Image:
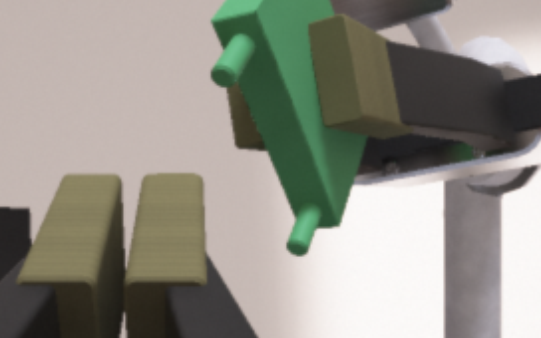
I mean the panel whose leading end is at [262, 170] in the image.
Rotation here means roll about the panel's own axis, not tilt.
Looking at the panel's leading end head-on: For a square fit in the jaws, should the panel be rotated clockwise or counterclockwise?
counterclockwise

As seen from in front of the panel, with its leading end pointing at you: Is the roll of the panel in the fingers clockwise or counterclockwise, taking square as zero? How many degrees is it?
clockwise, 6.2°

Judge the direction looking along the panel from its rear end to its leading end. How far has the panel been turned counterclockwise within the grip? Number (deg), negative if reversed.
6.2

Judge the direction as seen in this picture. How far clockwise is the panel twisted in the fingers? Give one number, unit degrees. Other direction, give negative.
6.2
